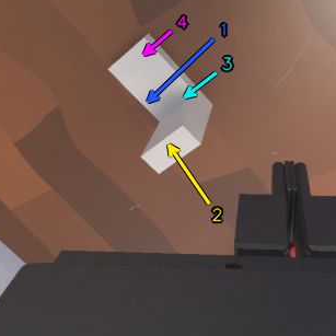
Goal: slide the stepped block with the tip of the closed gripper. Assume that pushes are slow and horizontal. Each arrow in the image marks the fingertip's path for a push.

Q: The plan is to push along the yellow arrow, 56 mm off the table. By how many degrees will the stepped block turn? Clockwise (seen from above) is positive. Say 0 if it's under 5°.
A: 0
